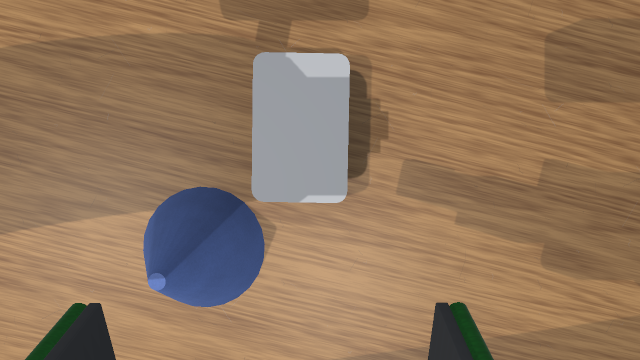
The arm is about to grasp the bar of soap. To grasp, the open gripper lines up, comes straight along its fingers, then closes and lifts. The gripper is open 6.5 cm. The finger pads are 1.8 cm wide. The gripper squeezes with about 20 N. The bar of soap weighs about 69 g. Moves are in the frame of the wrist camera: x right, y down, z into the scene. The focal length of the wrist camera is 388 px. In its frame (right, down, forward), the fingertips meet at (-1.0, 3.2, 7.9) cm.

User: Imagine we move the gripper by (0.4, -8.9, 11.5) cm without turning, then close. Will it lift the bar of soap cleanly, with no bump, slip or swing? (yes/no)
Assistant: no
